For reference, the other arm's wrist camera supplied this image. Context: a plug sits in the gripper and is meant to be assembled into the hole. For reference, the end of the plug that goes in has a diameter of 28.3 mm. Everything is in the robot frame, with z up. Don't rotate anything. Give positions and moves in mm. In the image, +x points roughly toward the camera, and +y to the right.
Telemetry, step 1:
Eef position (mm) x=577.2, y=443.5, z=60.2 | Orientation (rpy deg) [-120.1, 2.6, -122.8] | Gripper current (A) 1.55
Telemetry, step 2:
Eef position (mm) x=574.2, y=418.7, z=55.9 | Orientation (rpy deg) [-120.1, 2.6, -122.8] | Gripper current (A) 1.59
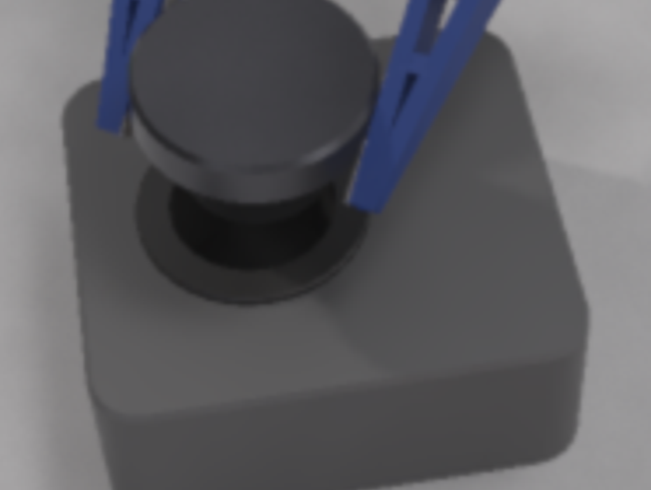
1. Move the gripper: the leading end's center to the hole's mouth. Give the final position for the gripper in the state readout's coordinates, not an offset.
x=573.7, y=417.4, z=45.2

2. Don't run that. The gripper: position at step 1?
x=577.2, y=443.5, z=60.2
